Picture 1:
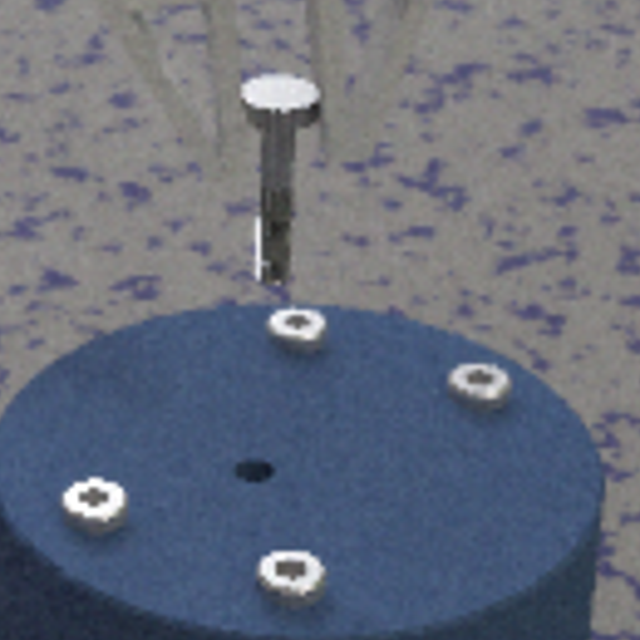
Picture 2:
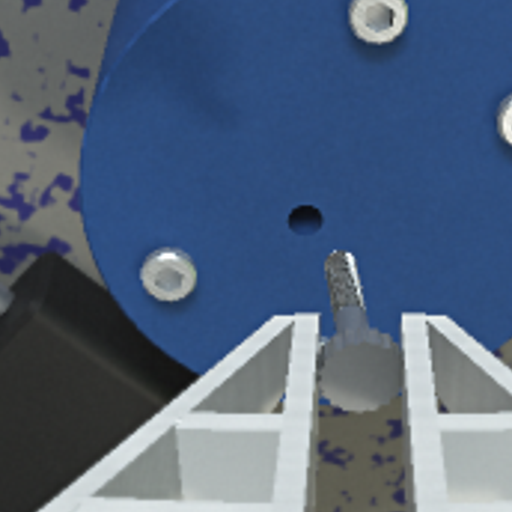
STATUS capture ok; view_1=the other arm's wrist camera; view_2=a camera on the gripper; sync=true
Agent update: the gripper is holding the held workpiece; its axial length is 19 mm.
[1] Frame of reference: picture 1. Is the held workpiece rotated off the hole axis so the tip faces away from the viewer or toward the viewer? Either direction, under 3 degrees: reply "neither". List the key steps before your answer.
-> Tip at [274, 278]
10 mm back along its center line: [277, 180]
If it were straight, that would be at [277, 180]
The difference has a component of 0.0 px toward the viewer
At about 5.05 px/mm, that's 0.0 / 5.05 = 0.0 mm
Its back end leans asin(0.0 / 10) = 0° that way
=> neither

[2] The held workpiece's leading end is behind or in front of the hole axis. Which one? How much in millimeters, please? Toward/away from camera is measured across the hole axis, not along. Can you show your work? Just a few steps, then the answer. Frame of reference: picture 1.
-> Picture 1: tip at [274, 278], hole at [254, 470]
Picture 2: tip at [339, 263], hole at [305, 220]
Let g be the gap along the axis, d the offset away from picture 1's camera, and s the offset to the right in picture 1
s ≈ 1.3 mm
In picture 1 it looks 17.4 mm out along the axis: 0.83 g + 0.55 d = 17.4
In picture 2 it looks 4.5 mm out along the axis: 0.48 g - 0.85 d + 0.23 s = 4.5
Solving: g = 17.6 mm, d = 5.0 mm
=> behind, 5.0 mm

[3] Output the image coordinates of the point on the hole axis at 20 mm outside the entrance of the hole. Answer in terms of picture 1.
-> [259, 281]

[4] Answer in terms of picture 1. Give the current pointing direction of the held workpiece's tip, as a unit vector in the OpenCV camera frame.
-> [0.01, 0.89, 0.46]

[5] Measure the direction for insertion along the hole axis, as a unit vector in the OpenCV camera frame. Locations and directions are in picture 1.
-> [0.01, 0.89, 0.46]

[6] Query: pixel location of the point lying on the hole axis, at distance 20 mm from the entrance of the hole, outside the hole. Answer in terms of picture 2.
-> [320, 320]

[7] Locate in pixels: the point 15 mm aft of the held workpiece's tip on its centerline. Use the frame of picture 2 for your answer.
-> [357, 352]

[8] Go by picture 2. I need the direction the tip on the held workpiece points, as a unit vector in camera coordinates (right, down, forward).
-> [-0.11, -0.37, 0.92]

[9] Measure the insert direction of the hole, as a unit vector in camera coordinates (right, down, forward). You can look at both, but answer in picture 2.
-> [-0.11, -0.37, 0.92]

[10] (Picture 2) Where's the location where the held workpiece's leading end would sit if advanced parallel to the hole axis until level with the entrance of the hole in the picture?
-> [324, 180]

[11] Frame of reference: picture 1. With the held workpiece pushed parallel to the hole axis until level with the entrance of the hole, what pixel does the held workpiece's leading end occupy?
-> [269, 441]

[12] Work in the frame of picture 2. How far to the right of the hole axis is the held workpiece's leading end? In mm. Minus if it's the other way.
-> 2.7

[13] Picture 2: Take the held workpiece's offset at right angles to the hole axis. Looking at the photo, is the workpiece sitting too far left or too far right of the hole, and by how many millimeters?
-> Too far right, 2.7 mm
